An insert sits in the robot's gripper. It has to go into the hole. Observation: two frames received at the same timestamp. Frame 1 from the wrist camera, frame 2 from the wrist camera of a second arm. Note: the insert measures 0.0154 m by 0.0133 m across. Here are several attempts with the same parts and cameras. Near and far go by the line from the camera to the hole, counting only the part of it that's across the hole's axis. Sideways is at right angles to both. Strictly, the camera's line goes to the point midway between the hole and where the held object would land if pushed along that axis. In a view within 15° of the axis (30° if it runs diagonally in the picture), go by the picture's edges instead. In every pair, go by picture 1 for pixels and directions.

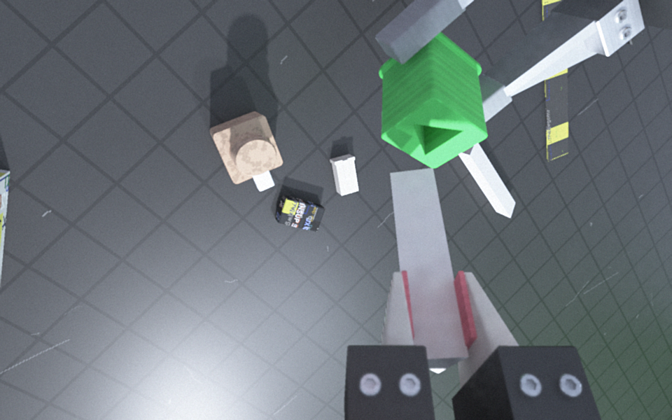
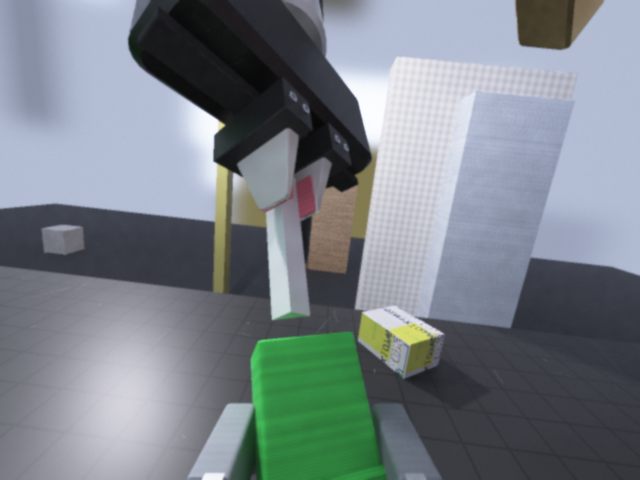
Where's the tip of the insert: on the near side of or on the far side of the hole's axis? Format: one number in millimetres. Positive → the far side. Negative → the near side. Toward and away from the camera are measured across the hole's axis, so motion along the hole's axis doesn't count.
+6.3

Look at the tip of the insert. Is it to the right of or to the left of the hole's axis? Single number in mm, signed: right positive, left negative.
-8.6

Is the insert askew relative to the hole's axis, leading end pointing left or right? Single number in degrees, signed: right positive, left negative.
-5

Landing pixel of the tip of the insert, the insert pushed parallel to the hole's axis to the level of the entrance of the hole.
[411, 149]

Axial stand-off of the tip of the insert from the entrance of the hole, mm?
13.7 mm

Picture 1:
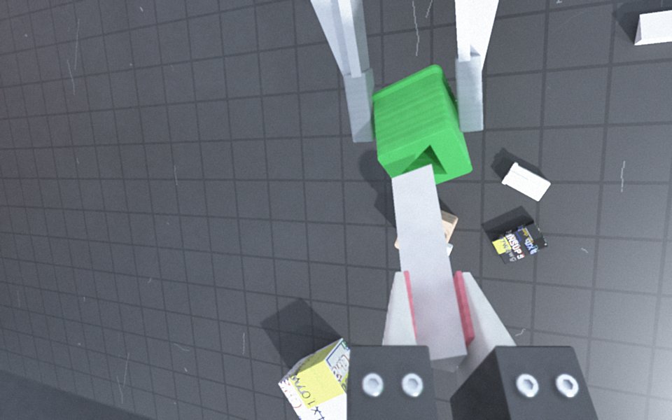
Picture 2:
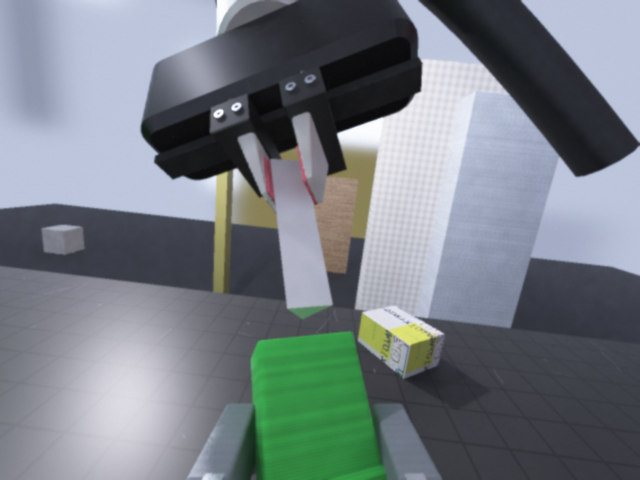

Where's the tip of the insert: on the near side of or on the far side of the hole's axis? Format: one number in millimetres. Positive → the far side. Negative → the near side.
-4.4

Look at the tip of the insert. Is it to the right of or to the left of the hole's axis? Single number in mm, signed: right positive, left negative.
-4.5

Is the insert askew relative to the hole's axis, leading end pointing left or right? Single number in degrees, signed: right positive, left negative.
0

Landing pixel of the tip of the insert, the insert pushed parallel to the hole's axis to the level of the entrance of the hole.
[412, 159]

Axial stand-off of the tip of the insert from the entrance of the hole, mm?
9.9 mm

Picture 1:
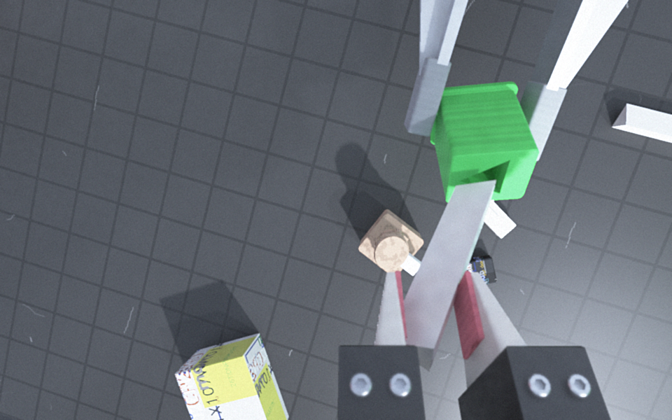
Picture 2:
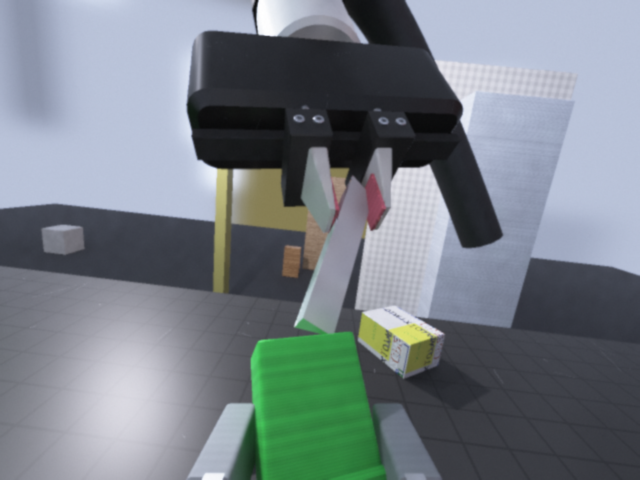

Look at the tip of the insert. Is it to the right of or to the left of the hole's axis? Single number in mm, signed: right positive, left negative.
-4.6

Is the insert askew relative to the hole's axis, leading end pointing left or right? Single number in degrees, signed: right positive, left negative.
+23

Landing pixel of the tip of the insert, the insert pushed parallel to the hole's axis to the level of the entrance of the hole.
[476, 180]

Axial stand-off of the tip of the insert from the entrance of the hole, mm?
5.9 mm
